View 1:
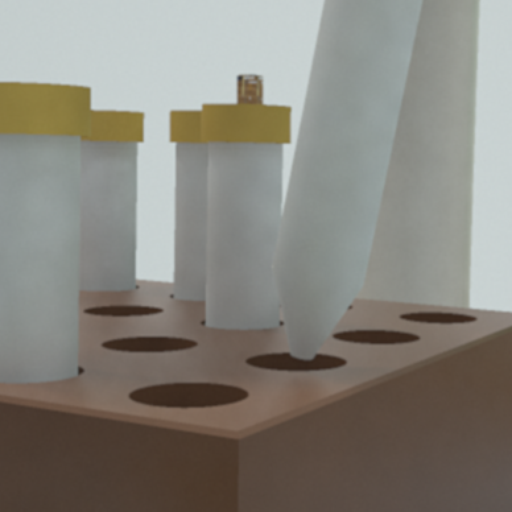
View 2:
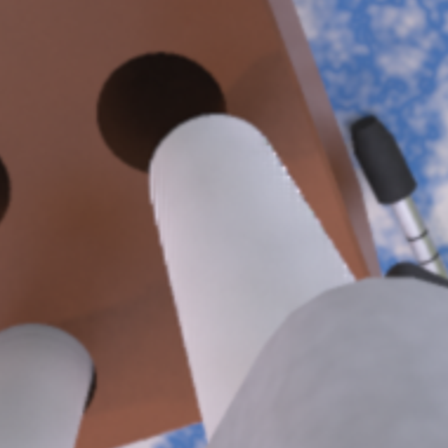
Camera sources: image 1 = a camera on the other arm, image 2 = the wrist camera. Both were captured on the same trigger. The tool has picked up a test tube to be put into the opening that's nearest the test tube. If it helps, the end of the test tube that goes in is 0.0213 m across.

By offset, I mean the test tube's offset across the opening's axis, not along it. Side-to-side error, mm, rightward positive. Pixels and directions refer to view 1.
1.2 mm

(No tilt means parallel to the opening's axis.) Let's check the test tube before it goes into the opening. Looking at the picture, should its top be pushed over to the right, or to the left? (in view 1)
Left

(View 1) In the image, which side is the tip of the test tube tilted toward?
Left

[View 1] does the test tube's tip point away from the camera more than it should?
yes

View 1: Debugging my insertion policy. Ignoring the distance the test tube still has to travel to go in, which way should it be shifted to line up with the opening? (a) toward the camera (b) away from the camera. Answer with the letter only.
b

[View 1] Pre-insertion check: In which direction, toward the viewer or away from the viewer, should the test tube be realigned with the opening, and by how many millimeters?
Away from the viewer, 8.0 mm
